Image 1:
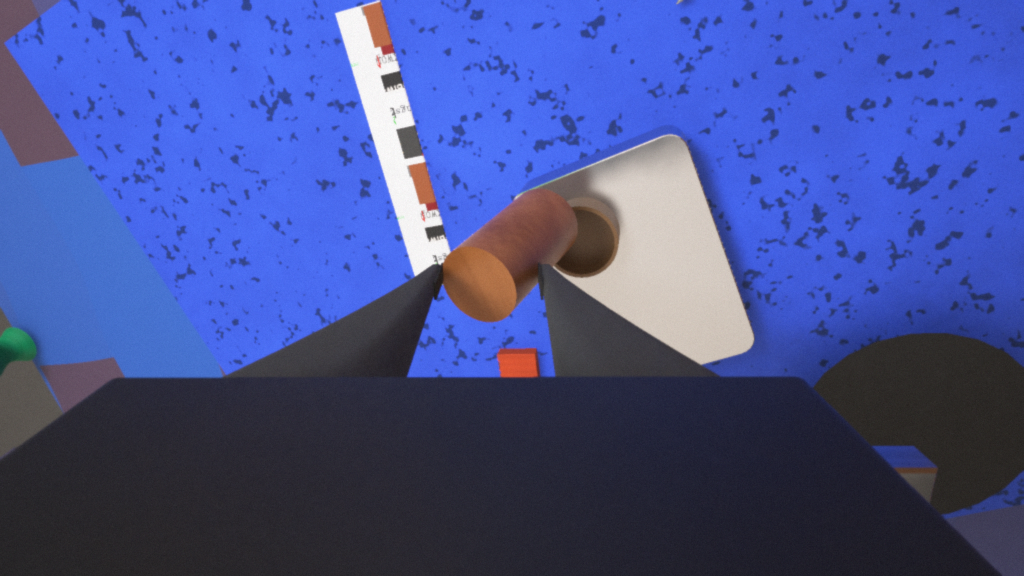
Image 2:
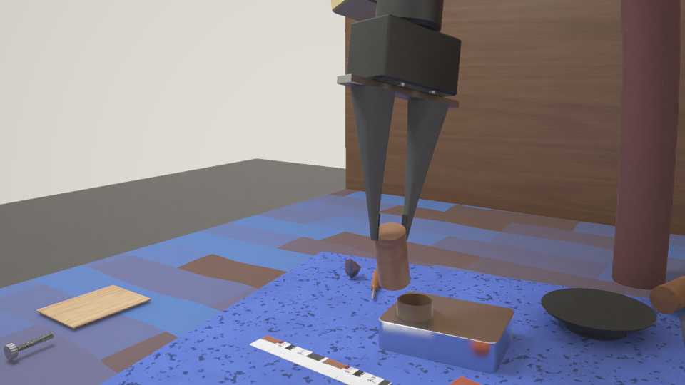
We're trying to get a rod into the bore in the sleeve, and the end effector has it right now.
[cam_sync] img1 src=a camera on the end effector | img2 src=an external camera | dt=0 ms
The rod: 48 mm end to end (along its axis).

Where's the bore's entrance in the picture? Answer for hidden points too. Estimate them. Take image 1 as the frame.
[580, 242]
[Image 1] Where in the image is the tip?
[544, 222]
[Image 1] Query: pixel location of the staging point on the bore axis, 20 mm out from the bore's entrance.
[574, 260]
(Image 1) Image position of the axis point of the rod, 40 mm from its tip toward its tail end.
[490, 273]
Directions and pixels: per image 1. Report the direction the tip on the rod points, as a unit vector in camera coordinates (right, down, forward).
[0.45, -0.47, 0.76]
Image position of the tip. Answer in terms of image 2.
[394, 281]
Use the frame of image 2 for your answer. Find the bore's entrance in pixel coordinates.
[415, 299]
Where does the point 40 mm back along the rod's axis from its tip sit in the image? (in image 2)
[390, 239]
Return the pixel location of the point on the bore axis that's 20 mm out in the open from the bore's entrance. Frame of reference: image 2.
[415, 276]
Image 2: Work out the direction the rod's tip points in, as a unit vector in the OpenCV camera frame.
[0.13, 0.88, 0.45]
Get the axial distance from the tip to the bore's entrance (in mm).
15.3 mm
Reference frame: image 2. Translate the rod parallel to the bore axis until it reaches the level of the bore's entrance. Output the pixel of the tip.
[394, 298]
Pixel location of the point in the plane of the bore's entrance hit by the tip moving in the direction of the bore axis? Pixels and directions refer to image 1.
[550, 211]
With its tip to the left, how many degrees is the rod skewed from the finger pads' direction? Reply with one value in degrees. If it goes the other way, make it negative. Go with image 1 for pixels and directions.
-27
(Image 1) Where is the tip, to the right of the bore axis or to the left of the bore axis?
left
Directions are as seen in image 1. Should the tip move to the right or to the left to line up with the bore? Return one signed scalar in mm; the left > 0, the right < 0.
-15.2
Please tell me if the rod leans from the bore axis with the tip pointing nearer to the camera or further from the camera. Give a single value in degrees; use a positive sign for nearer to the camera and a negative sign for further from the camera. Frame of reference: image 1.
13
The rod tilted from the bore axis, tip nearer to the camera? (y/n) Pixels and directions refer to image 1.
yes
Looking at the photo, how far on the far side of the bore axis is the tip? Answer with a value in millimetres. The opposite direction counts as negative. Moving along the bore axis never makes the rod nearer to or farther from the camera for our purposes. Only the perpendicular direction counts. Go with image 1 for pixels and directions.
-7.4
